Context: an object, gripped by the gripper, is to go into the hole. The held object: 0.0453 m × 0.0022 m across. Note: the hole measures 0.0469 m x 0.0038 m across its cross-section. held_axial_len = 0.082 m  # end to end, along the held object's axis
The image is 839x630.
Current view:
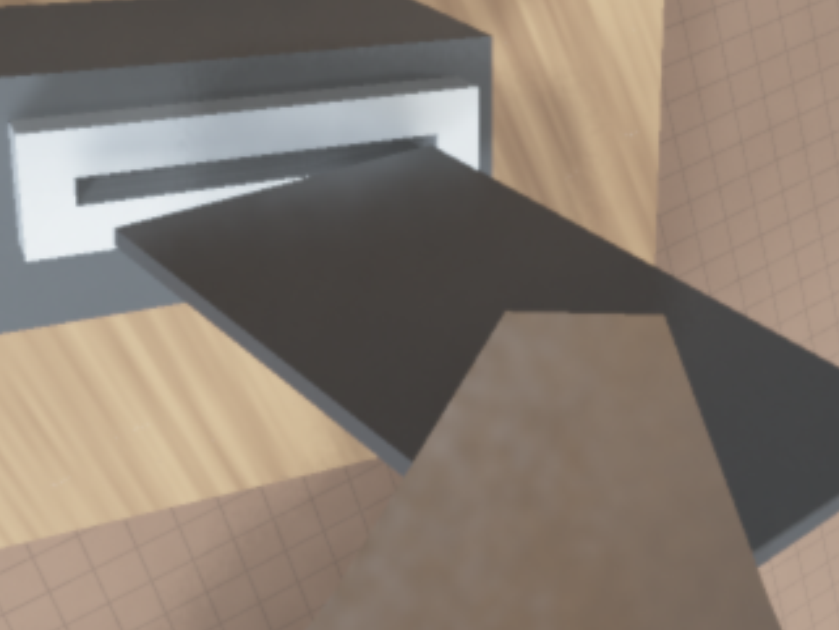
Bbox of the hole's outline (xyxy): [73, 133, 437, 207]
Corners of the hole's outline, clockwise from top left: (73, 177), (437, 133), (437, 159), (76, 207)
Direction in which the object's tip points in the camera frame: [-0.72, -0.32, 0.61]
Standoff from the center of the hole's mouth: 8 mm
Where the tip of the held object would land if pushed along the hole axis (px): (268, 171)
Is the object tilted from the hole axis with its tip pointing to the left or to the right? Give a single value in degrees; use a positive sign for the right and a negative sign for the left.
-17
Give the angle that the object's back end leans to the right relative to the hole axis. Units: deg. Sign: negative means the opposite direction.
17
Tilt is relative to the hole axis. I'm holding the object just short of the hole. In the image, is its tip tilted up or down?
Up
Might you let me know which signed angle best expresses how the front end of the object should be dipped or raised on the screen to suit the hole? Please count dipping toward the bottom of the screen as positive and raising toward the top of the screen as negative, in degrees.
+9°
